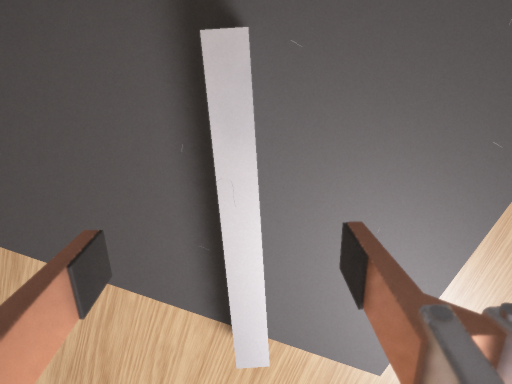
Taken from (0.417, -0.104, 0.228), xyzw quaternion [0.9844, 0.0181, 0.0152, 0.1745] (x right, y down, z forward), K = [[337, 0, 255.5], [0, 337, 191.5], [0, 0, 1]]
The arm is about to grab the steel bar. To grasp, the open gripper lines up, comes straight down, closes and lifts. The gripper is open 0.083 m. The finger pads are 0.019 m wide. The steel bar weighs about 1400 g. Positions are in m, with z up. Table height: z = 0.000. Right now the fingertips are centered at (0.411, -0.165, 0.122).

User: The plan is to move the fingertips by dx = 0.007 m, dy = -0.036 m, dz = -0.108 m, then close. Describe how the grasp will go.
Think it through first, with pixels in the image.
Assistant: Open fingertips: (183, 219) and (303, 215)
Their height above the table: 0.014 m
Way in: clear.
The fingers overlap it by 0.014 m from their tips.
Width at the pads: 0.026 m
Once gripped, the pads press on it head-on.
Weight: about 1400 g
Center of mass: (241, 220), 0.002 m horizontally from the middle of where it's gripped
The pads can hold that.
Answer: It's held firmly, and lifts cleanly.
